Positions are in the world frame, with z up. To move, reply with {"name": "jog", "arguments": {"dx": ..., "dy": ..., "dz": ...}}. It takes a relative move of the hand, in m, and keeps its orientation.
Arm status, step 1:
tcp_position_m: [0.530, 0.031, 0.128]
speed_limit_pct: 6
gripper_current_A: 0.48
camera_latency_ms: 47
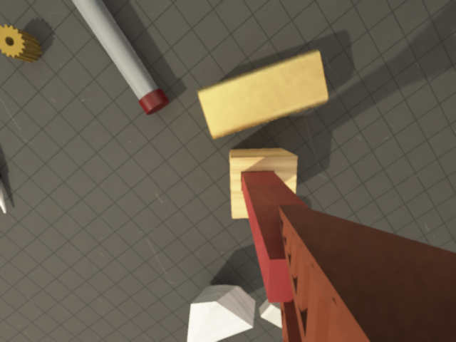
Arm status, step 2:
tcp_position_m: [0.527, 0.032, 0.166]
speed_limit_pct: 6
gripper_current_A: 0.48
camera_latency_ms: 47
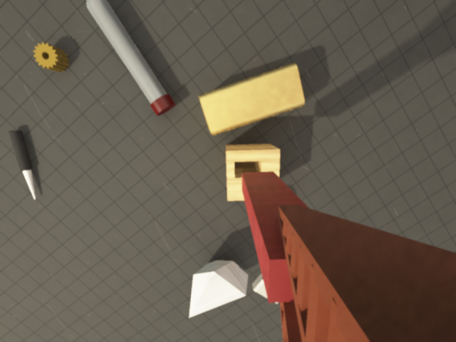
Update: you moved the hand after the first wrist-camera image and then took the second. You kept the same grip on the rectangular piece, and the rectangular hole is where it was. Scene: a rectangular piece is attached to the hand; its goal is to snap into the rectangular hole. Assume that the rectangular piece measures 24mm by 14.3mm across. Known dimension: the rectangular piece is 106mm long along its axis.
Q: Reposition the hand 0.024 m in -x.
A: {"name": "jog", "arguments": {"dx": -0.024, "dy": 0.000, "dz": 0.000}}
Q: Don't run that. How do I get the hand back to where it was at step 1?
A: {"name": "jog", "arguments": {"dx": 0.003, "dy": -0.001, "dz": -0.038}}
